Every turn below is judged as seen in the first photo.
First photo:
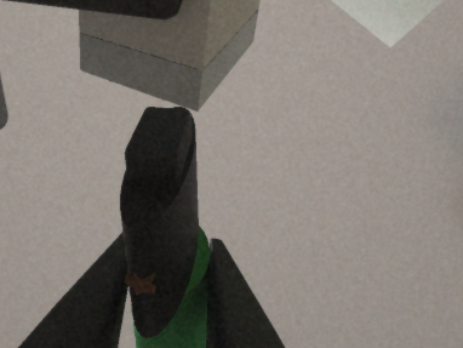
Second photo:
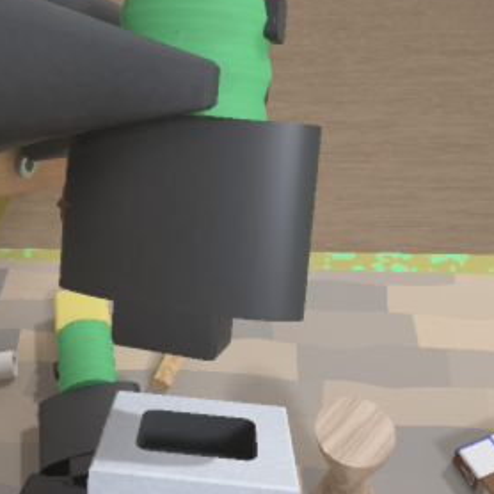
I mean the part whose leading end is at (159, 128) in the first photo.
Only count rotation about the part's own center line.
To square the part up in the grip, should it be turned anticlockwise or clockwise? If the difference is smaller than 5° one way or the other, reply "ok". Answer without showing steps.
Anticlockwise
